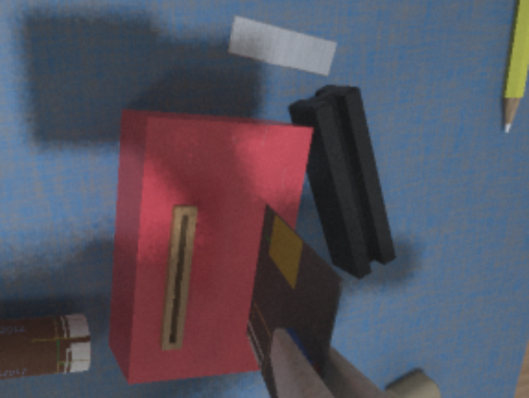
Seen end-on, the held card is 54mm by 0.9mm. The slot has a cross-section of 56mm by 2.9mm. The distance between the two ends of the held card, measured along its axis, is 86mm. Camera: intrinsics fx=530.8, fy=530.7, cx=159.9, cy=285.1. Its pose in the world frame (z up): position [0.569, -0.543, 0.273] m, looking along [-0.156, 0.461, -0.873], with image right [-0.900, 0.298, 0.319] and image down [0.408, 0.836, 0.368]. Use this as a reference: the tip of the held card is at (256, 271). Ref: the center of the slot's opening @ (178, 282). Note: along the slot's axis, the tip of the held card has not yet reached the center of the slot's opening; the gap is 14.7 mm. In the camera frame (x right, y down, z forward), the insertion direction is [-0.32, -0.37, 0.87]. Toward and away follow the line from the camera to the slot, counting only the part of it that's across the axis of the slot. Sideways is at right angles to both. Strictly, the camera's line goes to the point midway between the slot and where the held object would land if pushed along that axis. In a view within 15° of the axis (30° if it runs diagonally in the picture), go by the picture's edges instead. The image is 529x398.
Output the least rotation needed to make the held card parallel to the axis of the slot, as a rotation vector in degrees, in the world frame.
[-8, -16, 0]
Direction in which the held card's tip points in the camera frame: [-0.01, -0.34, 0.94]

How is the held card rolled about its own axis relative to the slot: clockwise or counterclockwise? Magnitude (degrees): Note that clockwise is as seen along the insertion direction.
0°
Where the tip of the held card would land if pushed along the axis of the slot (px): (239, 259)

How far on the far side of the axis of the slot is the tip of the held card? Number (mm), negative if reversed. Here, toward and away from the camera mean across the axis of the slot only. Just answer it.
15

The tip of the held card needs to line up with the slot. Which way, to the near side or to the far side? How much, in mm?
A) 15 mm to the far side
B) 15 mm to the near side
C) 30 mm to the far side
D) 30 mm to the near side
B
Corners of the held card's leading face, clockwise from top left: (265, 207), (267, 207), (248, 330), (246, 330)
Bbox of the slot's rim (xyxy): [169, 215, 189, 343]

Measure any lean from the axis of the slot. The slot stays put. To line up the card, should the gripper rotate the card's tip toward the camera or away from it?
Rotate the tip 15° toward the camera.

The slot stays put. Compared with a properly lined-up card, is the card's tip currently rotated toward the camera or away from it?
The tip is rotated 15° away from the camera.

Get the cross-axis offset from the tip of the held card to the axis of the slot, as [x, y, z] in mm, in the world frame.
[27.8, -2.2, 0.0]

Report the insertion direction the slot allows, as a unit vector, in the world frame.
[0.00, 0.00, -1.00]
